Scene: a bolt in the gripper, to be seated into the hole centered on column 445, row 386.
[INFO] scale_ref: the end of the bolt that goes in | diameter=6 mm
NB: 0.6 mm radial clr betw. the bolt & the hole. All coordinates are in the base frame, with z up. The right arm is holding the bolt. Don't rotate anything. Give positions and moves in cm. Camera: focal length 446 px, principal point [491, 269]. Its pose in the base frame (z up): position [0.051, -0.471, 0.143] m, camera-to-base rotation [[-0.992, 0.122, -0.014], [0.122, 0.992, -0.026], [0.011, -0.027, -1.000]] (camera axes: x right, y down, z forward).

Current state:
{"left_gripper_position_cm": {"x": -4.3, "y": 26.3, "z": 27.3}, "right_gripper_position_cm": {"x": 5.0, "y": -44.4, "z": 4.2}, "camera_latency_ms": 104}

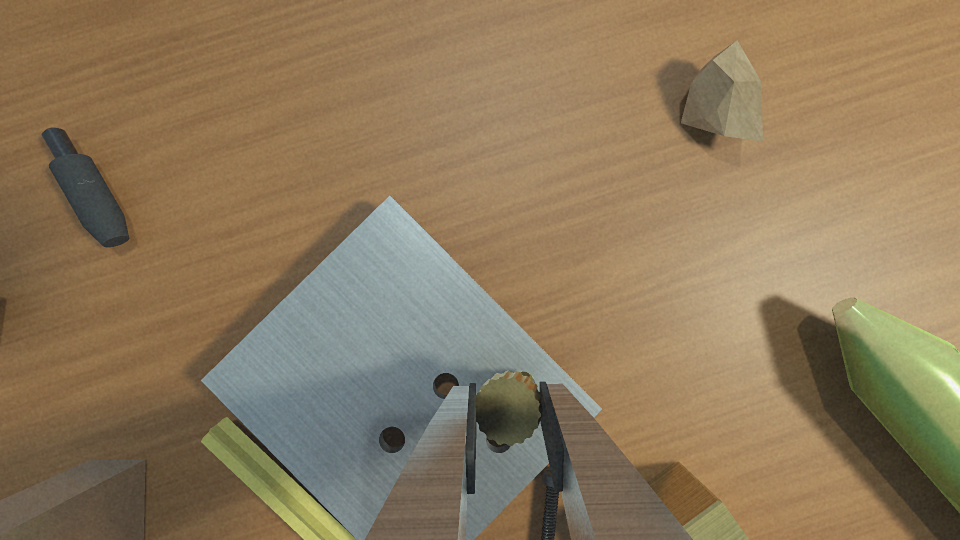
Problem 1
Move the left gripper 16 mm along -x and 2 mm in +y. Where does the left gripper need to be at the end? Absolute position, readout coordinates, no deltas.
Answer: {"x": -5.9, "y": 26.5, "z": 27.3}
